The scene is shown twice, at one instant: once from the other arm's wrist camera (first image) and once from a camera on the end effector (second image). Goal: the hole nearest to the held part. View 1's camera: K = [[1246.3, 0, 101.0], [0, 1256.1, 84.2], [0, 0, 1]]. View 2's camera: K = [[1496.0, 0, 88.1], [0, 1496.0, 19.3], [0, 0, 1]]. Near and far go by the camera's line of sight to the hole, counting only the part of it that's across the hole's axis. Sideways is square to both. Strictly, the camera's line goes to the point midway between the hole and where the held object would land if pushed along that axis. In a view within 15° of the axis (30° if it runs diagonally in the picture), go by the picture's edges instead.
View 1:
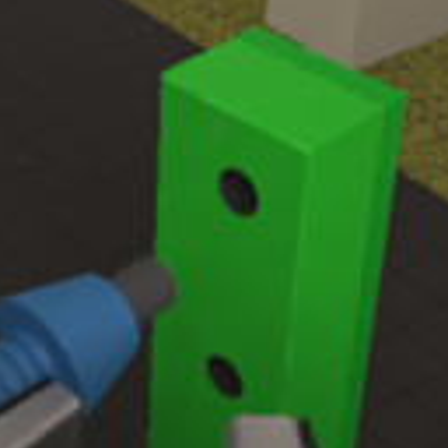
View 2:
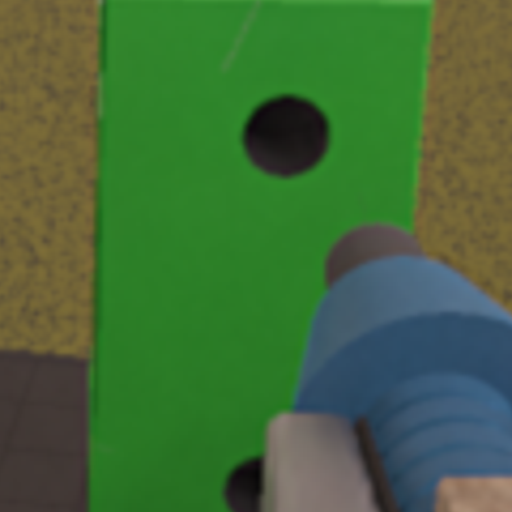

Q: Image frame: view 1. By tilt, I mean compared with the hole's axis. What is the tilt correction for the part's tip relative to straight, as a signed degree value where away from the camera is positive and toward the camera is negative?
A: +2°
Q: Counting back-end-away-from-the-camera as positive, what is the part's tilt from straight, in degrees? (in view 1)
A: 2 degrees
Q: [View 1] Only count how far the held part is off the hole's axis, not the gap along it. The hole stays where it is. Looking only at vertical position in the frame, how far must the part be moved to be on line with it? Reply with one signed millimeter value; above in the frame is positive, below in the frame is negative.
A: +5.5 mm
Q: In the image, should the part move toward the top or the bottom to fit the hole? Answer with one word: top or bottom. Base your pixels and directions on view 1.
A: top
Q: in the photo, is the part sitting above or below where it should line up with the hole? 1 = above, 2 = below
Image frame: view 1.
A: 2
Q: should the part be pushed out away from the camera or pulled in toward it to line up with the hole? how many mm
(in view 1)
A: pushed out away from the camera, 1.3 mm
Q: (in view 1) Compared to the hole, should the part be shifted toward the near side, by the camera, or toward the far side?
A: Toward the far side, 1.3 mm.
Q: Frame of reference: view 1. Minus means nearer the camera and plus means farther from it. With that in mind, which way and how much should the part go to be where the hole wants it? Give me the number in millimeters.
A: +1.3 mm
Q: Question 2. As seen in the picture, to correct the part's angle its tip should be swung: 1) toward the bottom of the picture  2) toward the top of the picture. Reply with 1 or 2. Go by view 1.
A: 1
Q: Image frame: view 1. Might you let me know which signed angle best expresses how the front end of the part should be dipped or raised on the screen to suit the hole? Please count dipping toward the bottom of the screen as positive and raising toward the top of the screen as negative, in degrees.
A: +2°
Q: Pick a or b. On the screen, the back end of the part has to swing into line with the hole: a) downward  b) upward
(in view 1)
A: b
